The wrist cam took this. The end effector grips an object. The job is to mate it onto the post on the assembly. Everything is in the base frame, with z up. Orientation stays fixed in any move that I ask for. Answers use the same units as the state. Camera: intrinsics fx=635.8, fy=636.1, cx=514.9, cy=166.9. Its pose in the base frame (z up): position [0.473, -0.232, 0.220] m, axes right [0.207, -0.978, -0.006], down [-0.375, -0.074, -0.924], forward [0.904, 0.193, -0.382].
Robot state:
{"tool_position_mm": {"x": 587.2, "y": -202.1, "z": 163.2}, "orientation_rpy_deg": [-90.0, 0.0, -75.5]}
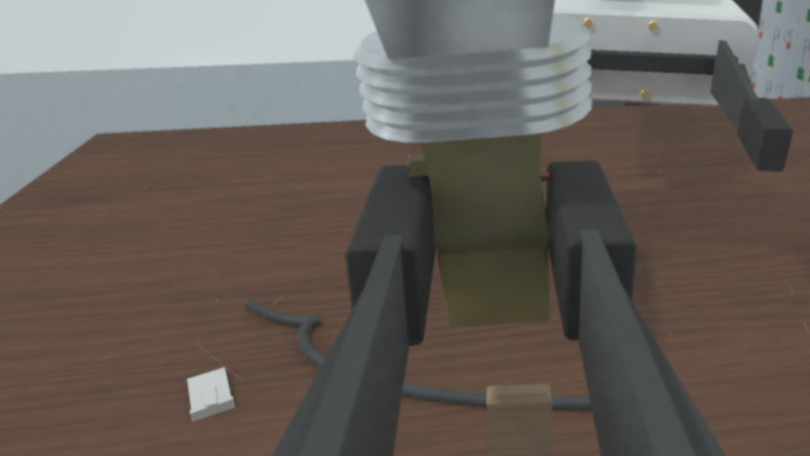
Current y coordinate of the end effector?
-202.1 mm
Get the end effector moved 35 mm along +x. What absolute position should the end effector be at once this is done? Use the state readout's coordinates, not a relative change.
{"x": 622.2, "y": -202.1, "z": 163.2}
